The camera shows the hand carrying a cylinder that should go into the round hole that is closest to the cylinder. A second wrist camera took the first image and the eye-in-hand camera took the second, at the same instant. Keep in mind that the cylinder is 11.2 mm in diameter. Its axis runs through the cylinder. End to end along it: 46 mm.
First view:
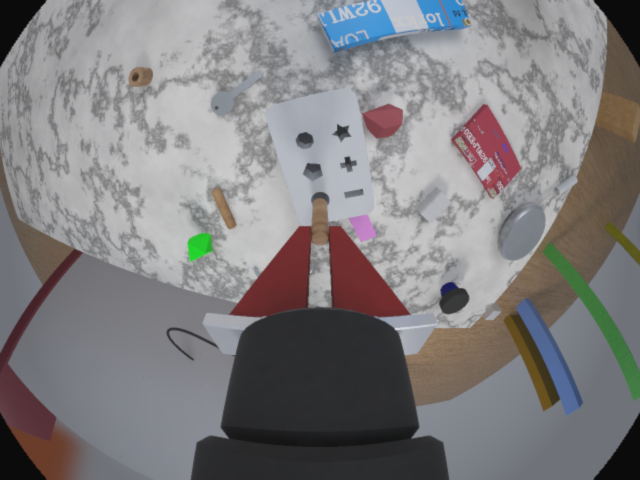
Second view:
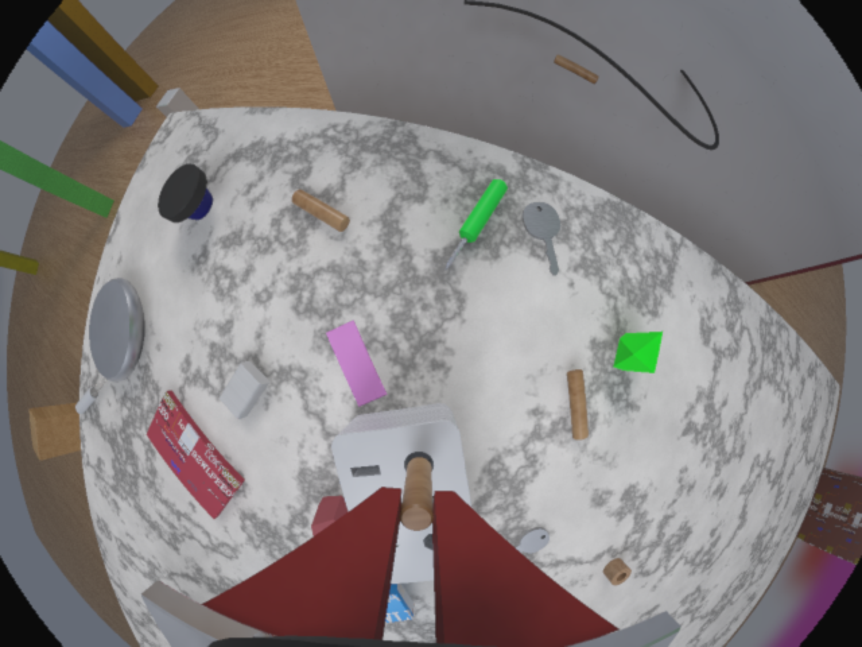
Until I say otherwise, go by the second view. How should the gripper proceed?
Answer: It's lined up and straight, so guide it straight in.
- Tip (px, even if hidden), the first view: [319, 204]
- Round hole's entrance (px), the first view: [320, 200]
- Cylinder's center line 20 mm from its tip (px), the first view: [319, 217]
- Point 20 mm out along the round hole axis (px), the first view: [320, 212]
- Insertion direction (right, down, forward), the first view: [0.00, -0.58, 0.82]
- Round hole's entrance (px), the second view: [418, 465]
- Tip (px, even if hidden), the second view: [419, 467]
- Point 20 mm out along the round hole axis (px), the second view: [417, 482]
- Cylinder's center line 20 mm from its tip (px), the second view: [418, 486]
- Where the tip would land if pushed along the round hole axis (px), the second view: [419, 463]
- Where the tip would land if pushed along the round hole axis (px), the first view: [319, 201]
